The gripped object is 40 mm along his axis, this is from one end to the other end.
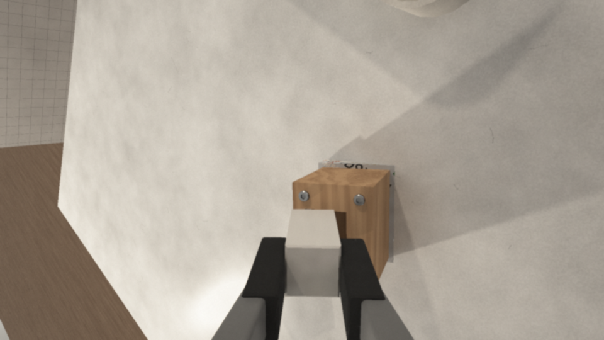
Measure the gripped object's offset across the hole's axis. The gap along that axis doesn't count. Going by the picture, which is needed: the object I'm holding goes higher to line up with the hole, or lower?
lower
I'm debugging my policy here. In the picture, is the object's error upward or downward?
Upward
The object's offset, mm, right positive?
-4.2 mm
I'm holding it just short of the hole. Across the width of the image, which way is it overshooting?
To the left.
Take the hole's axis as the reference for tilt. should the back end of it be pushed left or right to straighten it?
left
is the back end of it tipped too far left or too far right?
right
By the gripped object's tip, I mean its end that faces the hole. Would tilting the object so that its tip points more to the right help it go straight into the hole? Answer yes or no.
yes
